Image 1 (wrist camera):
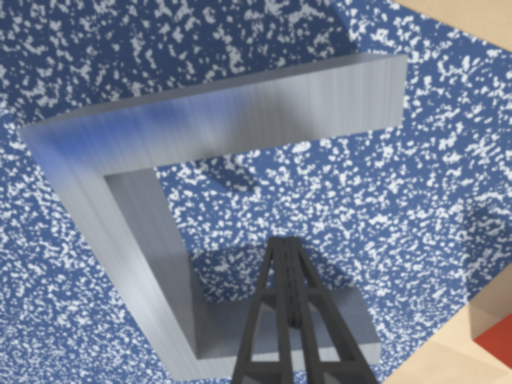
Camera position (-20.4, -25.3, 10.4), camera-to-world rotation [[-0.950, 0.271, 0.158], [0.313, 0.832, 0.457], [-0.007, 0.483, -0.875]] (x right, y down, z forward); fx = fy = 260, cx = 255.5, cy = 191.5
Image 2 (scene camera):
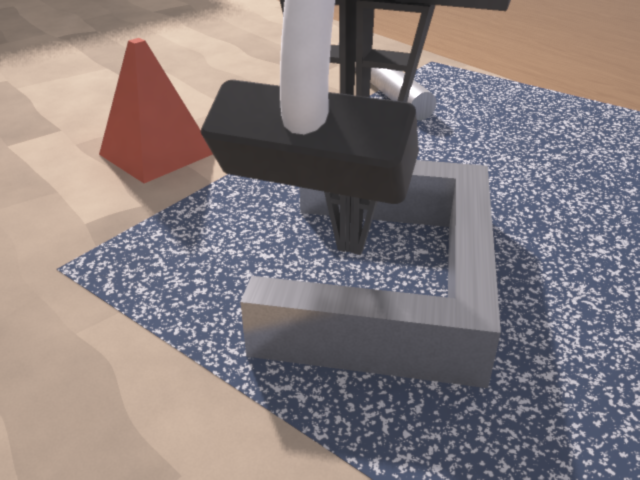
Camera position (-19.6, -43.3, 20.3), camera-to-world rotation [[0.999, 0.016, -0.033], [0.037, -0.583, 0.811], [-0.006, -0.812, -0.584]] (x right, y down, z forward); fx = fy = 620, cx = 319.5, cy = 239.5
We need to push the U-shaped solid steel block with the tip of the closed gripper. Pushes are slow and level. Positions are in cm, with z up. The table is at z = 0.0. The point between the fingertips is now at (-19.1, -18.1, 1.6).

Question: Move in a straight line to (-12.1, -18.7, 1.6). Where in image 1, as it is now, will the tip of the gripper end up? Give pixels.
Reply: (131, 268)

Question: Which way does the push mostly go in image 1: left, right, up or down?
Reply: left

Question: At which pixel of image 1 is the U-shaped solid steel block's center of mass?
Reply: (217, 254)

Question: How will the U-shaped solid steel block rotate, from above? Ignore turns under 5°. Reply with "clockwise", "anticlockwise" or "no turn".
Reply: no turn
